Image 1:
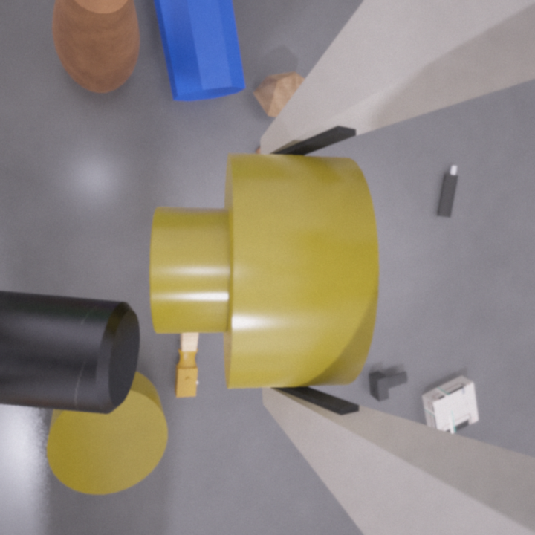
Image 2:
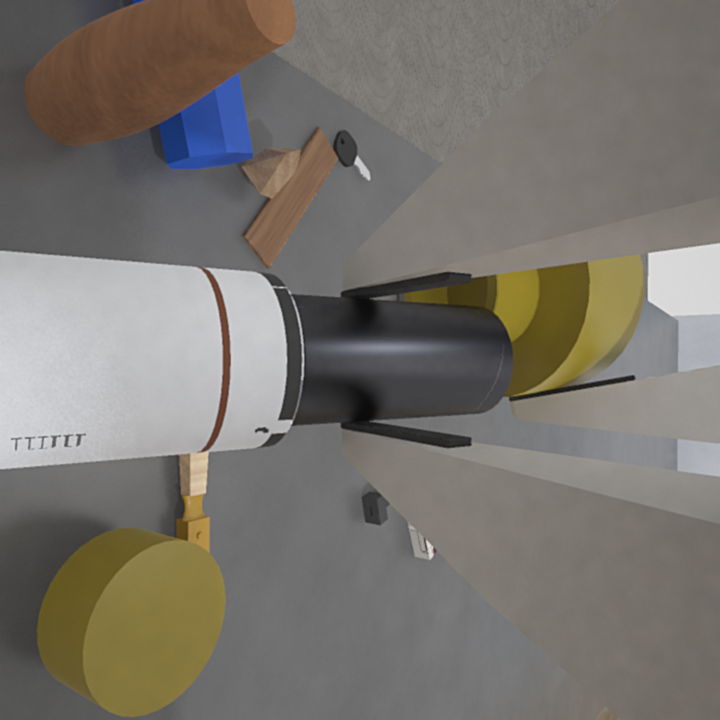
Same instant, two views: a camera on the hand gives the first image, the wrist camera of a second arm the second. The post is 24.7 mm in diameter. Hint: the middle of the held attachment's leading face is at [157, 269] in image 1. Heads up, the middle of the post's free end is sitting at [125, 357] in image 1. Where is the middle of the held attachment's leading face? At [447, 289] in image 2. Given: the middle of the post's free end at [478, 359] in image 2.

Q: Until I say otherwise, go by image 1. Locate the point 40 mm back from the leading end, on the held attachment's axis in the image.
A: [314, 270]

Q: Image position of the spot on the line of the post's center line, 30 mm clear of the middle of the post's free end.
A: [259, 369]

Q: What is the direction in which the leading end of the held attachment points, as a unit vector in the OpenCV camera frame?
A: [-0.99, -0.01, -0.13]

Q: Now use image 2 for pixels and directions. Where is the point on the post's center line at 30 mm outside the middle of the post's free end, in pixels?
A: [565, 359]

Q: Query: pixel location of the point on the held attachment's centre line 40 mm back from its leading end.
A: [536, 292]

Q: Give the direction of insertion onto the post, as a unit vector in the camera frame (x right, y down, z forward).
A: [-0.84, 0.00, -0.54]

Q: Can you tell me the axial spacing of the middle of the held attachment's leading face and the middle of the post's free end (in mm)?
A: 3 mm

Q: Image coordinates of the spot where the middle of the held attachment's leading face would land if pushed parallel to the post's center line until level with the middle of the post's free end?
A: [439, 289]

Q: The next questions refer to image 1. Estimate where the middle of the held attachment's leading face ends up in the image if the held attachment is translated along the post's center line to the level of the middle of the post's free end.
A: [147, 268]

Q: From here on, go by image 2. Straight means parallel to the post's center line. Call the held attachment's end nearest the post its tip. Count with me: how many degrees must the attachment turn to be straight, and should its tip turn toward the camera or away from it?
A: 9 degrees, away from the camera.

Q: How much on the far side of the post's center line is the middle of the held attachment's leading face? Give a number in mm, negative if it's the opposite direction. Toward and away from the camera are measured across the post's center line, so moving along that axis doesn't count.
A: 15

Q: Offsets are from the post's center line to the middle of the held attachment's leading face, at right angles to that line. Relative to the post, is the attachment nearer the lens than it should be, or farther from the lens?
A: Farther

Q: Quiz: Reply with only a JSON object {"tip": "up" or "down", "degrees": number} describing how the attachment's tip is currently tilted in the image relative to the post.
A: {"tip": "down", "degrees": 3}

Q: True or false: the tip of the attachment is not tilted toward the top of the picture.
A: True

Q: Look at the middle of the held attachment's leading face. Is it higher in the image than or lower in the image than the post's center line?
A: Higher

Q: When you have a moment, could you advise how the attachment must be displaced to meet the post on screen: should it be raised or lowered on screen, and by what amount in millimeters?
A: Lowered, 17 mm
